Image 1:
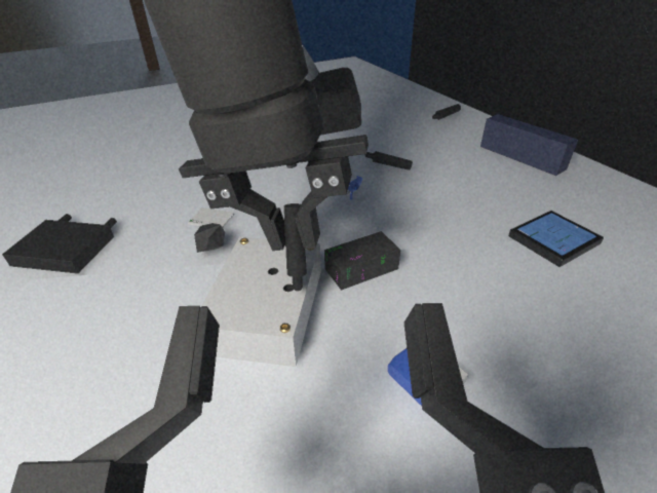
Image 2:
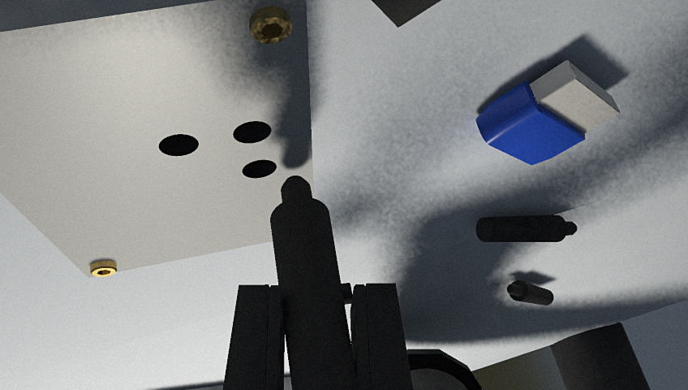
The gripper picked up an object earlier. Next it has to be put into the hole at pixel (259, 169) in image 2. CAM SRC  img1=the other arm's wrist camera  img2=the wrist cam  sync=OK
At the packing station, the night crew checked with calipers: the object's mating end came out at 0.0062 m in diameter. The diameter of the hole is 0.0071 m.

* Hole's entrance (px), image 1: (288, 287)
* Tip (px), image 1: (297, 289)
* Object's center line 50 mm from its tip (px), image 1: (292, 207)
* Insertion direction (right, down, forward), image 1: [0.02, 0.79, 0.61]
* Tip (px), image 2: (294, 182)
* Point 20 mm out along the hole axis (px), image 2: (276, 258)
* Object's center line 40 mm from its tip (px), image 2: (319, 348)
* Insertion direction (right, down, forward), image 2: [-0.22, -0.87, 0.44]
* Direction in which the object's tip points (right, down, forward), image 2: [-0.15, -0.69, 0.71]
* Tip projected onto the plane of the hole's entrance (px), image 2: (292, 171)
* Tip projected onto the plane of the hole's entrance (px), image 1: (298, 292)
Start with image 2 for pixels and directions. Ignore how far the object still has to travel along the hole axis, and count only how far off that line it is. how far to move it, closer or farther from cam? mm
closer, 3.7 mm
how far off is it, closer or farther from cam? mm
farther, 3.7 mm
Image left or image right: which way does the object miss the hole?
Image right
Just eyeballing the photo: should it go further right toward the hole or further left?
It should go further left.
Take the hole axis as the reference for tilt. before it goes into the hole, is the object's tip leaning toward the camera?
no
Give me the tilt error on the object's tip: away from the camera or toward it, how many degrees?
Away from the camera, 19°
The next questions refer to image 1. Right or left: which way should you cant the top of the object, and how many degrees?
Left, 2 degrees
